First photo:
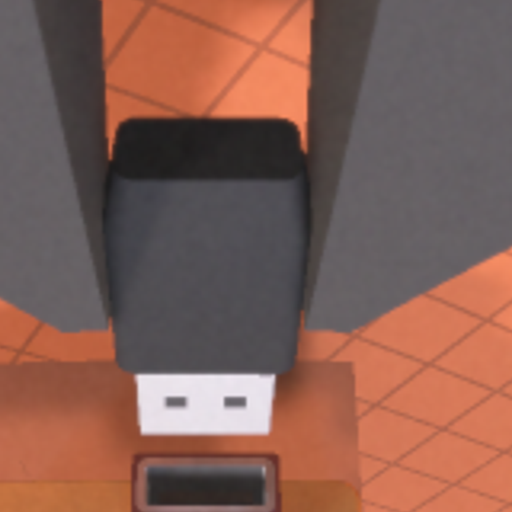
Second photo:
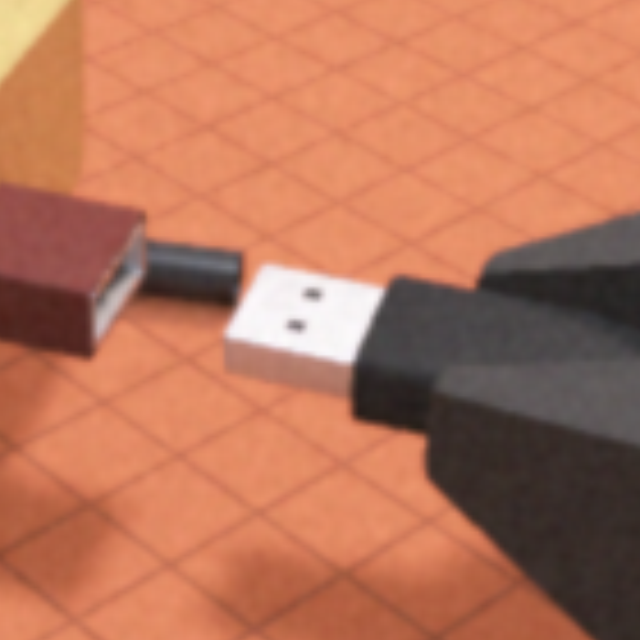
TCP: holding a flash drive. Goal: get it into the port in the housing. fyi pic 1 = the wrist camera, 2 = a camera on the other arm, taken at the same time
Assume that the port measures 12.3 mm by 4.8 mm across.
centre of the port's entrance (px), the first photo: (205, 485)
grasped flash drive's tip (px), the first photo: (205, 414)
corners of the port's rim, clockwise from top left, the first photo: (146, 465), (265, 465), (266, 506), (145, 506)
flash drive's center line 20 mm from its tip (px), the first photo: (206, 284)
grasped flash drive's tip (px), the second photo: (243, 317)
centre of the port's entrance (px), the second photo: (118, 284)
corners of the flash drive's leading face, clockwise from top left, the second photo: (263, 263), (261, 303), (222, 374), (223, 333)
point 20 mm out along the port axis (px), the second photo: (328, 327)
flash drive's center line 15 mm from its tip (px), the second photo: (403, 351)
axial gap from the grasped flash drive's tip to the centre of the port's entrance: 12.0 mm
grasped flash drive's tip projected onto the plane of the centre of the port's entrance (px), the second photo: (119, 292)
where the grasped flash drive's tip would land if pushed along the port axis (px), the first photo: (205, 477)
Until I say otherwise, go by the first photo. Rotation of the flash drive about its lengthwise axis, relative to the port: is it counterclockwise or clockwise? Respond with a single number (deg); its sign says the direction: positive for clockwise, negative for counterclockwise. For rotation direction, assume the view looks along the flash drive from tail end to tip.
0.0
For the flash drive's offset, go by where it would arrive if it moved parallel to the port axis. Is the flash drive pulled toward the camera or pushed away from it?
pushed
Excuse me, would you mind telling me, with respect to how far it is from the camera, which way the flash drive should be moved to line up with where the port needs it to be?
Nearer the camera
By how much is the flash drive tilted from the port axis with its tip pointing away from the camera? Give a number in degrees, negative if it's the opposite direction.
+0.1
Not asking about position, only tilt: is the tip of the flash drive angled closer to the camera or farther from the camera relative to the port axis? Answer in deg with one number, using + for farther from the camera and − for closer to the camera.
+0.1
